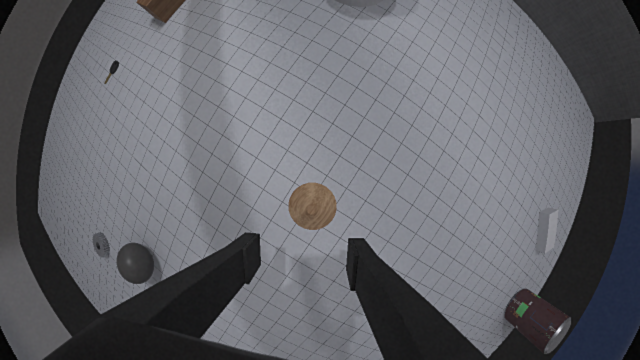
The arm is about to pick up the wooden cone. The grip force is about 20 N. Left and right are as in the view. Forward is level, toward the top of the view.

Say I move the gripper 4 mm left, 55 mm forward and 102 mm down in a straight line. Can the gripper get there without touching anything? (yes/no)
no
